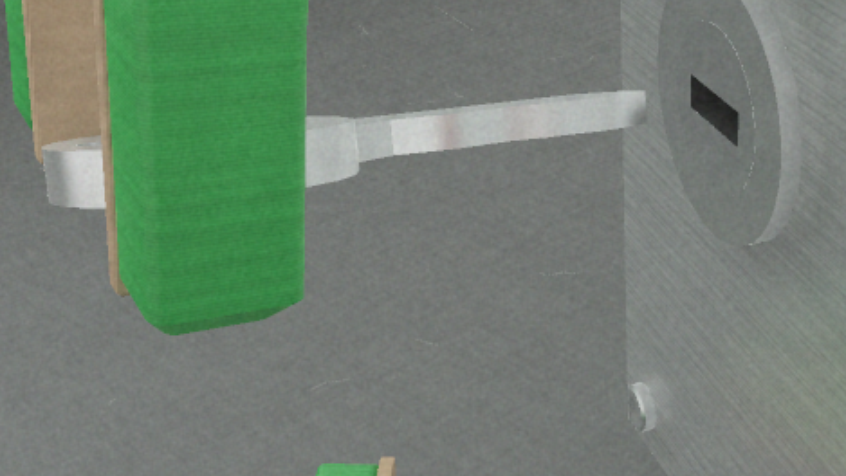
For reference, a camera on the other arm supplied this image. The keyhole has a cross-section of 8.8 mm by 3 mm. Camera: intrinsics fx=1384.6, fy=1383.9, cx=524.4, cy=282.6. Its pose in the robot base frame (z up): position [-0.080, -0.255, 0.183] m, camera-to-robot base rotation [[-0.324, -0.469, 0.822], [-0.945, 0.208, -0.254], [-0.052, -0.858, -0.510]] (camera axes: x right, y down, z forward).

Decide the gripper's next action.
Swing the gripped key's tail end 3° down in the image and 13° away from the camera, pivoting on its tip. Turn it 19° clockwise, as seen from its tail end. Move the gripped key 1 mm down in the image and 1 mm away from the camera. Then push it straight in.
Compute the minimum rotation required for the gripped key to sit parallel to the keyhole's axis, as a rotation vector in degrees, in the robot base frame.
[-8, 0, -10]
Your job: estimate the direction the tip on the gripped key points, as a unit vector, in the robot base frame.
[0.17, -0.97, -0.15]
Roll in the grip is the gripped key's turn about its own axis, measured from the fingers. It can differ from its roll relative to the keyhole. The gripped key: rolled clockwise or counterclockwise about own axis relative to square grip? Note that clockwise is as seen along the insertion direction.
Counterclockwise
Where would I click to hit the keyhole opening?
x=714, y=109
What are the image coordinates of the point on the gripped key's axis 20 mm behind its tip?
x=404, y=134
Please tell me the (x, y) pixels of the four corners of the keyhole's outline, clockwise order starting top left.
x=691, y=73, x=739, y=112, x=738, y=147, x=690, y=106
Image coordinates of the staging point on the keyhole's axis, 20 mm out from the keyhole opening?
x=476, y=155
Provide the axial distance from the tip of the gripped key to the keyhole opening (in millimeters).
7
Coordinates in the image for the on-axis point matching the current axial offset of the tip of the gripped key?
x=637, y=124
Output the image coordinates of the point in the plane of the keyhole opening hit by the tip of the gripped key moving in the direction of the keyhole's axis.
x=714, y=92
